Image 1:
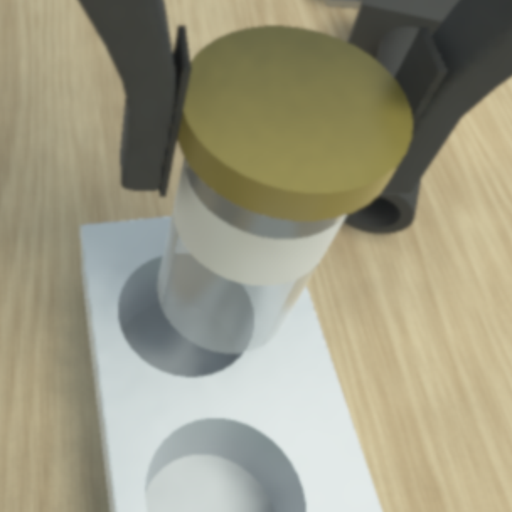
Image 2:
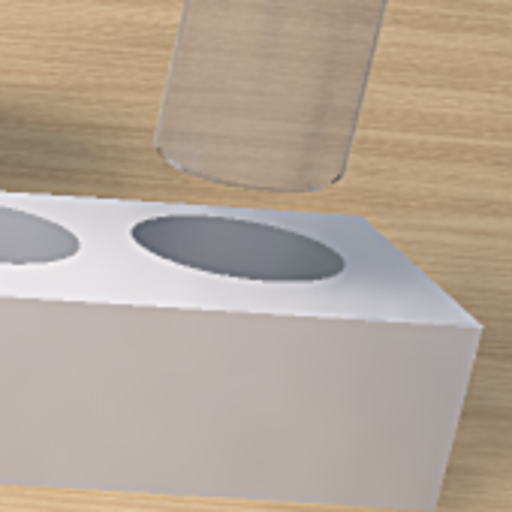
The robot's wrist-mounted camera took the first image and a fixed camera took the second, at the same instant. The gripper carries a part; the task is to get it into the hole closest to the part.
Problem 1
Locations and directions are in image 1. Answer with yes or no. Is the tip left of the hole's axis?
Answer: No
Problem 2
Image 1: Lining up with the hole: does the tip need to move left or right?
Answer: Left
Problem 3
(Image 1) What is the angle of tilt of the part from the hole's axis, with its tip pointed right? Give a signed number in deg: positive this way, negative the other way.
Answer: -2
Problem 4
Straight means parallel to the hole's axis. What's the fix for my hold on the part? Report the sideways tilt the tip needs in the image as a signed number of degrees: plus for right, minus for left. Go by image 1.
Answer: 2°
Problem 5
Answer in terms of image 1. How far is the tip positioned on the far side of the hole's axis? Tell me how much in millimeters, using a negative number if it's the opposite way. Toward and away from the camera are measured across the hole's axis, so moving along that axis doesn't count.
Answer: -0.8
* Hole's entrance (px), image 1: (185,311)
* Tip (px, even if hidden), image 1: (221,294)
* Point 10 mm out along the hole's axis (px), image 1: (190,288)
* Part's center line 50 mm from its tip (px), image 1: (289,115)
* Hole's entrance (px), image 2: (237,247)
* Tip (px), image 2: (247,163)
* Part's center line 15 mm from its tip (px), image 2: (274,47)
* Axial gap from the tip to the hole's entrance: 12.5 mm
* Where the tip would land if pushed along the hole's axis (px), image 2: (225,258)
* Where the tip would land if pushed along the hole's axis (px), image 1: (213,323)
